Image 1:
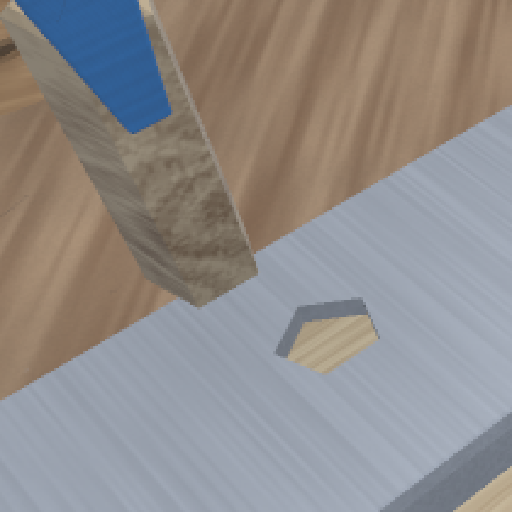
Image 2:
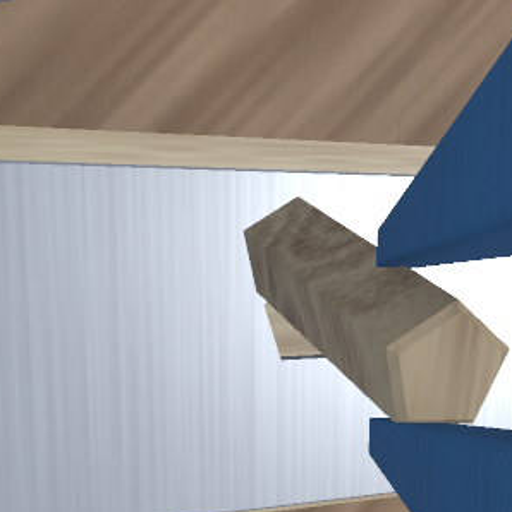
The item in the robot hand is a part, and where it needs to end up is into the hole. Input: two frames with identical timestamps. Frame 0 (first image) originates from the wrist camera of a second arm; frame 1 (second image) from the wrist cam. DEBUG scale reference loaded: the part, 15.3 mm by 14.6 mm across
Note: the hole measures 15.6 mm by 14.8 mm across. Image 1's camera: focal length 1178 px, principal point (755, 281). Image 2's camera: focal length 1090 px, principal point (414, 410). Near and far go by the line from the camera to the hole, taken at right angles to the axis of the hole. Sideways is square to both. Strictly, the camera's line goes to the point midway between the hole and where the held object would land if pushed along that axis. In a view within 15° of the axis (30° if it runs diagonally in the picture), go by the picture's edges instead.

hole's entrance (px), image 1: (328, 333)
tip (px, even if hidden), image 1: (206, 265)
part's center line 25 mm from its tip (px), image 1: (154, 156)
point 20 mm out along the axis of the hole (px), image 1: (291, 240)
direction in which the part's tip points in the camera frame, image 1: [-0.12, 0.55, 0.83]
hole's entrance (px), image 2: (308, 318)
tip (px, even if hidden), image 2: (289, 248)
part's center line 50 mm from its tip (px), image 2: (437, 363)
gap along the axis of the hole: 12.8 mm
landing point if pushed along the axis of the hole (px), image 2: (258, 243)
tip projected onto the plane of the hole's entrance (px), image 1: (234, 323)

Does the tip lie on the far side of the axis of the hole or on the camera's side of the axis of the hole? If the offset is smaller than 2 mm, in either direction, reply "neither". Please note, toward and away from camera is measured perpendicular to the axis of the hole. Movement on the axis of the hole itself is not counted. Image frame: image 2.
camera's side

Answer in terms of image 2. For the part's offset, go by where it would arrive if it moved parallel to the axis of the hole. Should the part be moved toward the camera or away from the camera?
away from the camera

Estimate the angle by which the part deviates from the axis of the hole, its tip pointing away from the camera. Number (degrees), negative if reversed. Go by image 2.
0

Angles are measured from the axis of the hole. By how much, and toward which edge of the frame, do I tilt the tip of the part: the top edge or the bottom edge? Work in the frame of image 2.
12° toward the bottom edge

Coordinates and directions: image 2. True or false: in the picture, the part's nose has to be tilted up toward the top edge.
False

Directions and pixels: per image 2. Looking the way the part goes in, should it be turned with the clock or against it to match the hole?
Against it

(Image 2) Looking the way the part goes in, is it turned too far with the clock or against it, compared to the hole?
With it

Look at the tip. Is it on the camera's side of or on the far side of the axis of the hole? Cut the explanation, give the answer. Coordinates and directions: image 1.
far side
